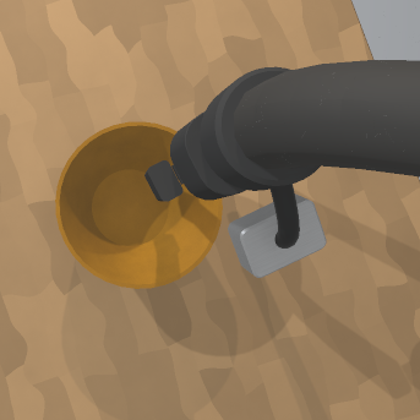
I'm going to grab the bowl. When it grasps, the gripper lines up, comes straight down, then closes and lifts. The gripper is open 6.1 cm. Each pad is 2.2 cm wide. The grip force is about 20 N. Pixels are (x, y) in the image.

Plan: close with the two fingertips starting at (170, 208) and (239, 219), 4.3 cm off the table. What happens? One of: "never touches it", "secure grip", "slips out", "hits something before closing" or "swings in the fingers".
swings in the fingers
